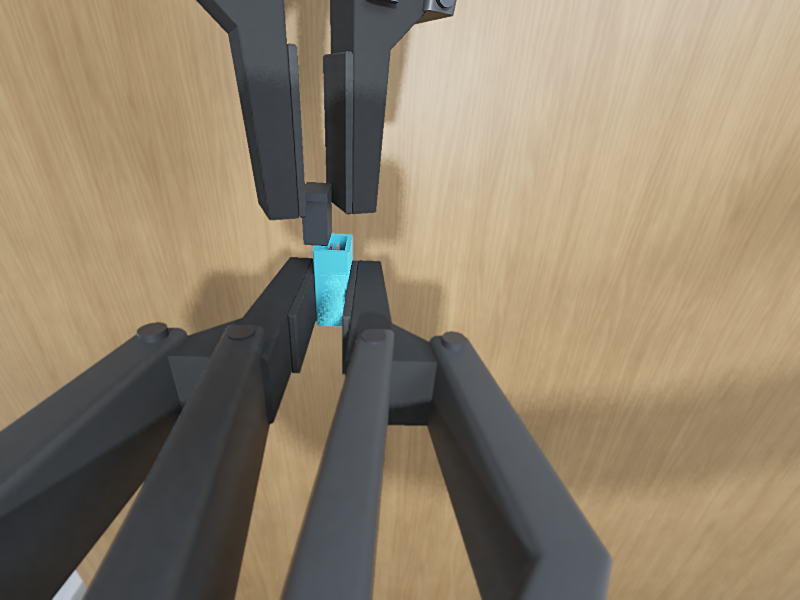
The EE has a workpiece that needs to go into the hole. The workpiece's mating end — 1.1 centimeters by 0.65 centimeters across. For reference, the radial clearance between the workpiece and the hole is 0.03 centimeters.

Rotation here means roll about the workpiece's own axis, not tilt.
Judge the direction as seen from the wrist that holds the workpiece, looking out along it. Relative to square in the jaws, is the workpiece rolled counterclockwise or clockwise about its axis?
Clockwise
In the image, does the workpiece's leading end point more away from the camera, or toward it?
Away
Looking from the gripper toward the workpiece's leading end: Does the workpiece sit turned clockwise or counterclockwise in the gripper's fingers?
Clockwise
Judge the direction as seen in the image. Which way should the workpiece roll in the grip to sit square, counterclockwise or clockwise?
Counterclockwise
